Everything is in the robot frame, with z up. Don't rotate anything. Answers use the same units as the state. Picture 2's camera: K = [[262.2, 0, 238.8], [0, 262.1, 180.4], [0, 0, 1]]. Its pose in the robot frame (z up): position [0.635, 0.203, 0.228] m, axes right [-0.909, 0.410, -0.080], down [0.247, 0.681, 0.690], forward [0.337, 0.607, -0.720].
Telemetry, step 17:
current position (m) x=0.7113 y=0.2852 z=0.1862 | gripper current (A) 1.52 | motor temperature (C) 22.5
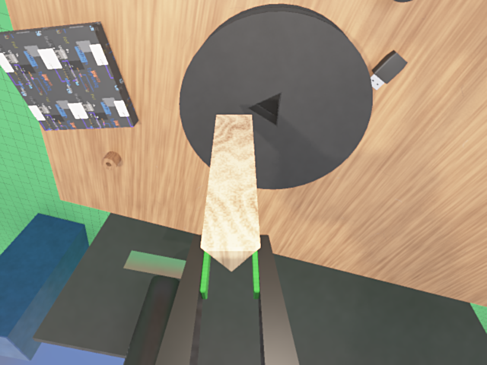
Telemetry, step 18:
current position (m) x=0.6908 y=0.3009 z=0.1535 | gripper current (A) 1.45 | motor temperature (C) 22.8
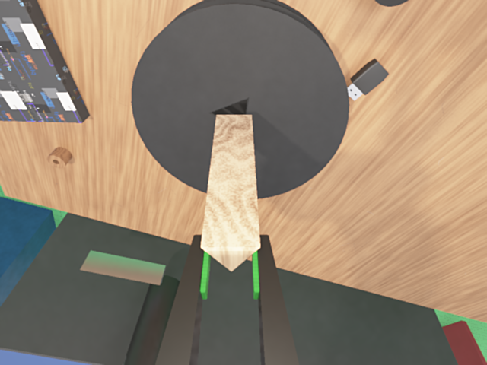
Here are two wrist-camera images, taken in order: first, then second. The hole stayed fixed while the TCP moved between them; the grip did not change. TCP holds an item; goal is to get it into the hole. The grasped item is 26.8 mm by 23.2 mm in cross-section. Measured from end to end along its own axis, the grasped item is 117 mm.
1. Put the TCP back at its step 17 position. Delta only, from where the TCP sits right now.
x=0.0205 y=-0.0157 z=0.0327
